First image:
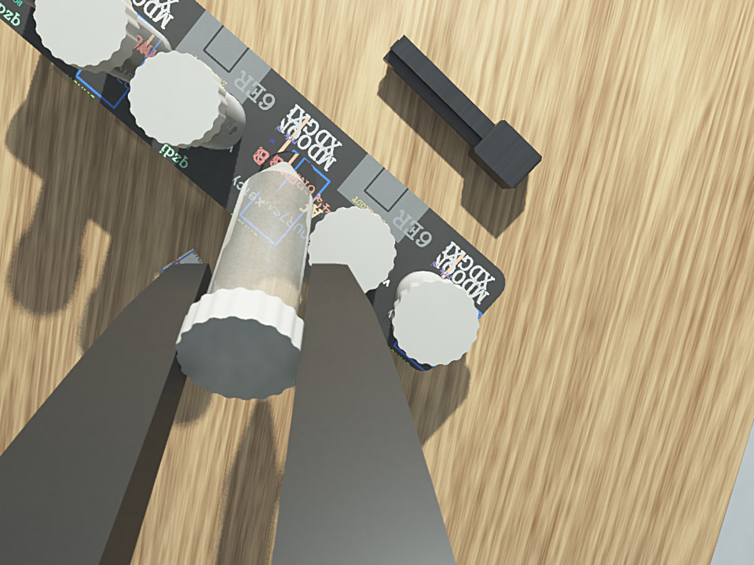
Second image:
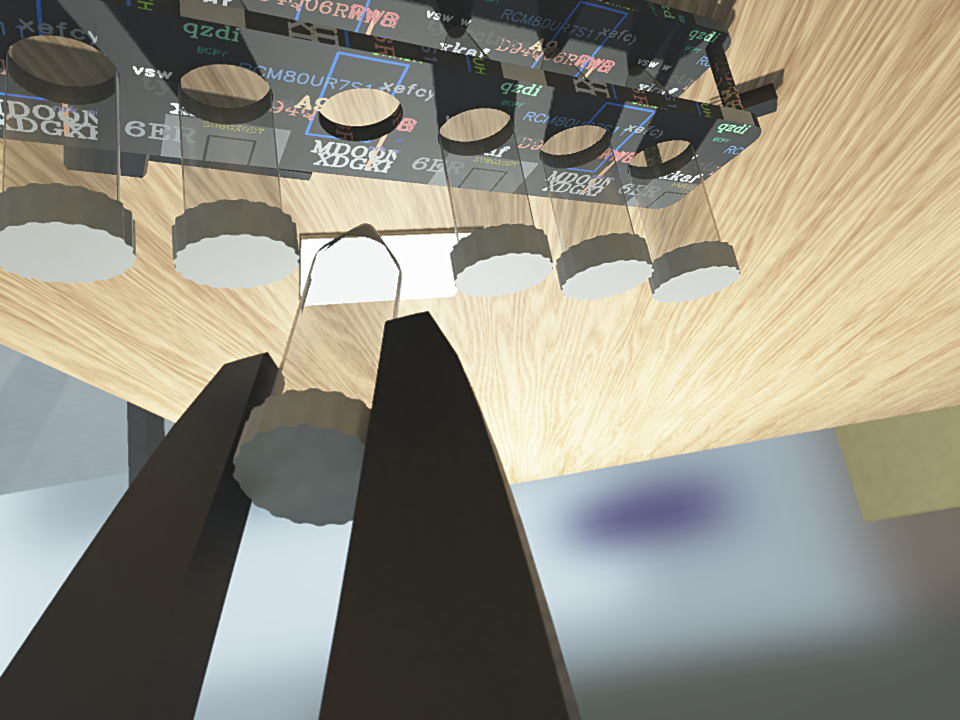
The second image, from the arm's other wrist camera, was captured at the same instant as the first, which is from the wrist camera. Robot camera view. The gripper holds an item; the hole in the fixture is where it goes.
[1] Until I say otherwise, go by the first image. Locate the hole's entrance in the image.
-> (286, 181)
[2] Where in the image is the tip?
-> (284, 169)
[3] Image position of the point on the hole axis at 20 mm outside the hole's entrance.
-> (277, 179)
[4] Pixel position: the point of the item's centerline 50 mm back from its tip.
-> (257, 285)
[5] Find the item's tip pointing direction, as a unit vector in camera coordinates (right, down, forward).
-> [0.00, -0.65, 0.76]
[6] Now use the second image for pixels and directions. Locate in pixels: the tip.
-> (366, 232)
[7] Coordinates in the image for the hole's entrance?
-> (361, 116)
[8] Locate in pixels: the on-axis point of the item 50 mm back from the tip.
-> (333, 381)
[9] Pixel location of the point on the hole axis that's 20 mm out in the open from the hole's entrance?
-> (371, 190)
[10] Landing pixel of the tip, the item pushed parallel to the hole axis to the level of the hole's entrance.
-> (351, 126)
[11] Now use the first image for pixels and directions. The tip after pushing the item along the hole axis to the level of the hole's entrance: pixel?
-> (297, 173)
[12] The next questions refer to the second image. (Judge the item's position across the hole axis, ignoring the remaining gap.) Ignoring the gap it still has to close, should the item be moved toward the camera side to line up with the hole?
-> Yes
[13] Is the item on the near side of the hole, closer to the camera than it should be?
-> No
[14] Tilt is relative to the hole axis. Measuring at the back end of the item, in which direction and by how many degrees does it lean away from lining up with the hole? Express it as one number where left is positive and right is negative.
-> +10°
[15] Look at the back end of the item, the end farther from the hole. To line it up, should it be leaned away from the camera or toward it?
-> Away
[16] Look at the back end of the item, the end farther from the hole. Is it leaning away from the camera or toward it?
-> Toward it
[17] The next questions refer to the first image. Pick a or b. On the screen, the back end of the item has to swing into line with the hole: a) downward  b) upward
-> b
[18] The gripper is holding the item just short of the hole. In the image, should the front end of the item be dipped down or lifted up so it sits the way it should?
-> down
